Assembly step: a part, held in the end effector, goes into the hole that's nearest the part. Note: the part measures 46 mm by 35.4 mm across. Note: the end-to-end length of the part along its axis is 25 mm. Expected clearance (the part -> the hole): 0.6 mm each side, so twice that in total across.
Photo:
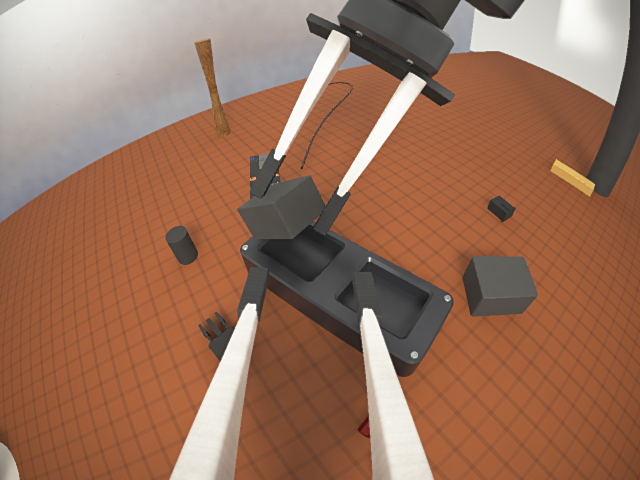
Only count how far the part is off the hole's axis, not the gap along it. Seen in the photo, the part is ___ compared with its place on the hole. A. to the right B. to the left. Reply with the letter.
B

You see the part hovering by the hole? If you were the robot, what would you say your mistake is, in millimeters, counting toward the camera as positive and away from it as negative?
-9.2 mm

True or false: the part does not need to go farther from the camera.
True

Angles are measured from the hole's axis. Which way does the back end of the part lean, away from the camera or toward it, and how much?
Away from the camera, 25 degrees.

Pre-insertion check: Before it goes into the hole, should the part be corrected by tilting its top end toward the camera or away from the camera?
Its top end should be tilted 25° toward the camera.

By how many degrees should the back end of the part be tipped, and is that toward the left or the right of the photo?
18°, toward the right.

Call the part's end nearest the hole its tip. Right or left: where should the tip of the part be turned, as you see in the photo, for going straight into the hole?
left
